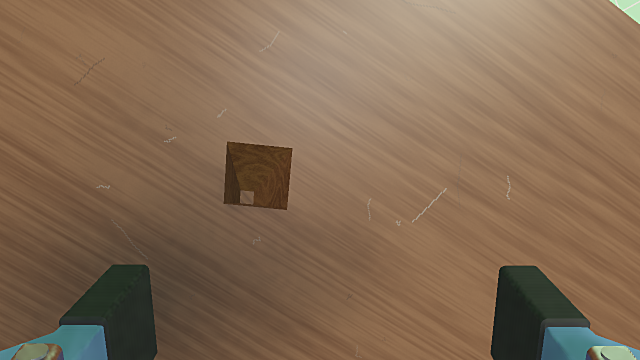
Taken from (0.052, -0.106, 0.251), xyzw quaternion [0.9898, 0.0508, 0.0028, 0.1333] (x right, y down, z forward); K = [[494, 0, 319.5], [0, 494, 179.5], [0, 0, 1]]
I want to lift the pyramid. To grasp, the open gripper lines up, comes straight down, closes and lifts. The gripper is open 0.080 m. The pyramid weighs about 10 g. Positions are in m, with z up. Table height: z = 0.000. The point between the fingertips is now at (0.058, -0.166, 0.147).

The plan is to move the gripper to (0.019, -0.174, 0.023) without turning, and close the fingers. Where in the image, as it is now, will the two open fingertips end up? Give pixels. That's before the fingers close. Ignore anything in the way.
(158, 183) and (324, 183)

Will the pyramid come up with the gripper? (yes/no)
yes
